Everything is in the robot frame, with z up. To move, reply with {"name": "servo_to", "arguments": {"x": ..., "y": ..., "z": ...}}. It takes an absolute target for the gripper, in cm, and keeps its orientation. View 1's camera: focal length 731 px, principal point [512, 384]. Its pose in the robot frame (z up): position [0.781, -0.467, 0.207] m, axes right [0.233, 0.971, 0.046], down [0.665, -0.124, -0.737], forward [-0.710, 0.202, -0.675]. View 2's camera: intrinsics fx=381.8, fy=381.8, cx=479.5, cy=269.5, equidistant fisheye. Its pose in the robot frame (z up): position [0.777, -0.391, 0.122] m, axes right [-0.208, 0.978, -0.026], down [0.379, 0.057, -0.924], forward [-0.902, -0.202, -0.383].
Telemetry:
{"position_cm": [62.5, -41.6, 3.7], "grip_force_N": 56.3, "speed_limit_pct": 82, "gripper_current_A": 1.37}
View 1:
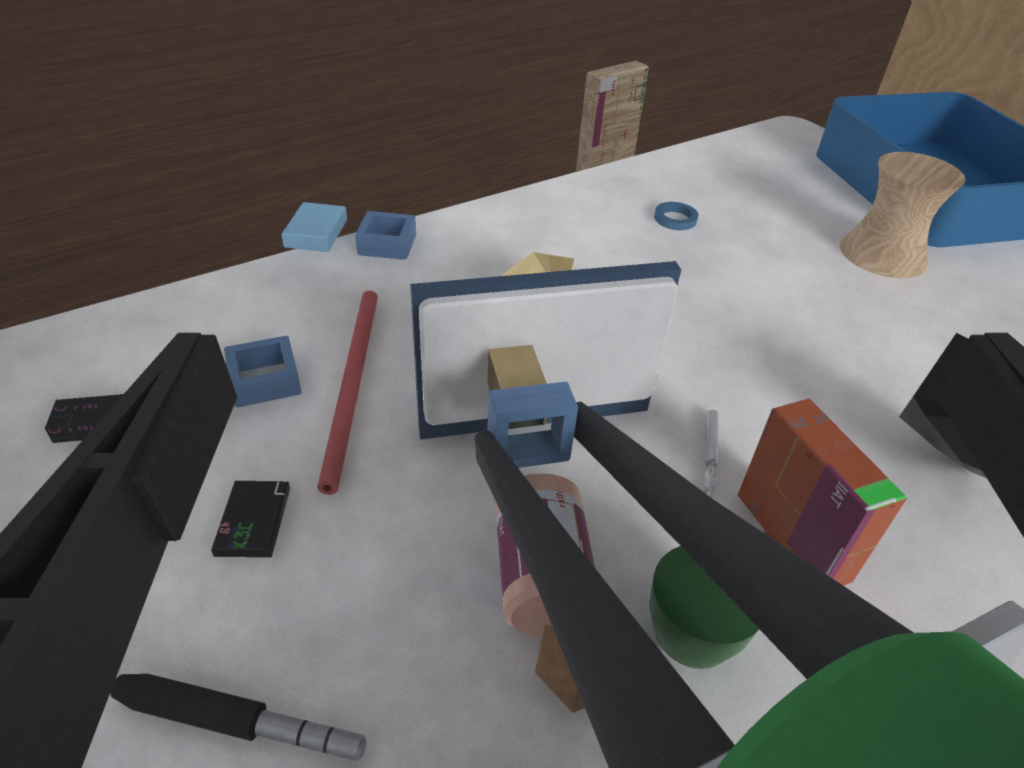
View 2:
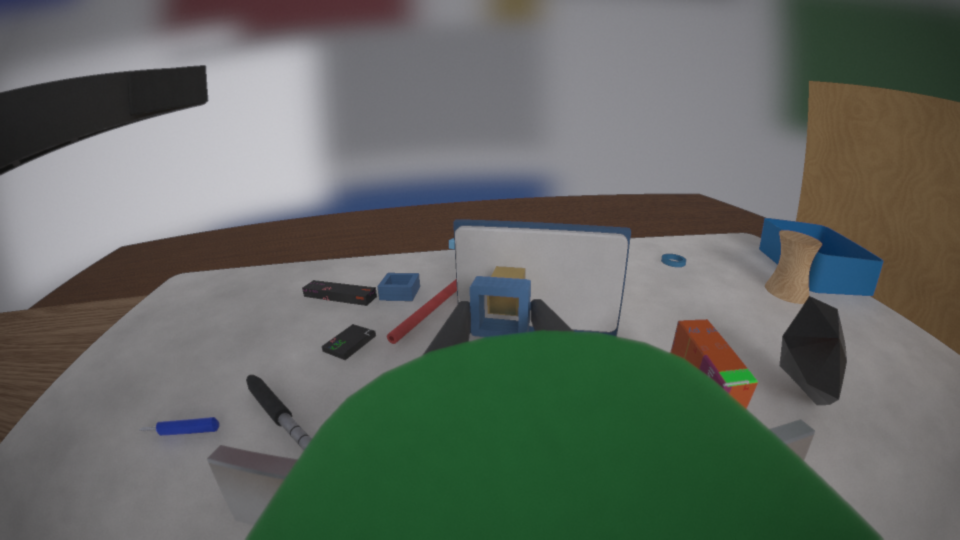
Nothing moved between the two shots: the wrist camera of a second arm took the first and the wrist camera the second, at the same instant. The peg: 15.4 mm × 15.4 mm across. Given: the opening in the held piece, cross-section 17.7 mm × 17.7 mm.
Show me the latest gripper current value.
1.37 A
